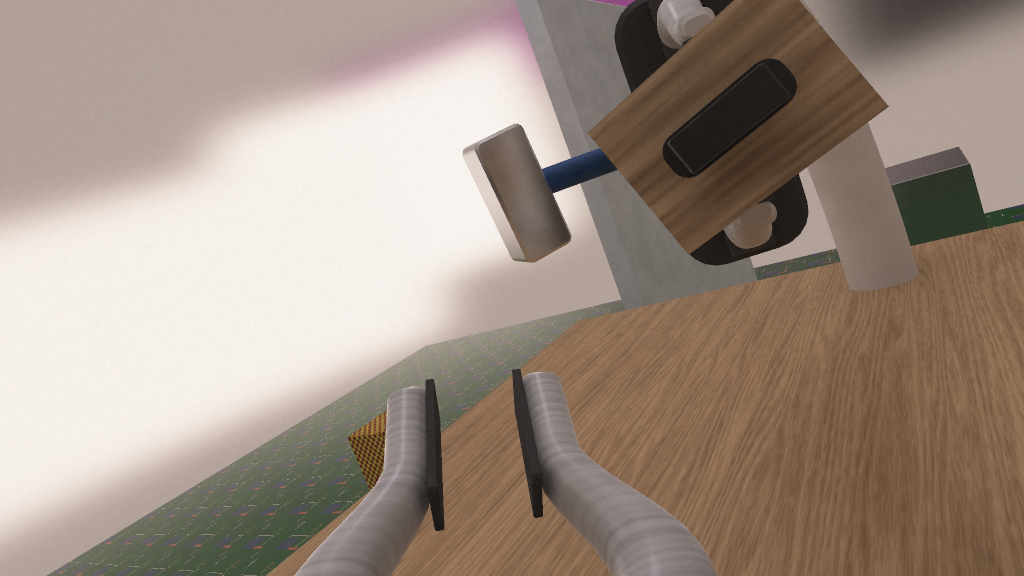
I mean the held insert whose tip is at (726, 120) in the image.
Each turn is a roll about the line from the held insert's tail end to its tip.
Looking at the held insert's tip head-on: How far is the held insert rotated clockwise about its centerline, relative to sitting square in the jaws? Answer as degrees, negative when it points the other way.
-20
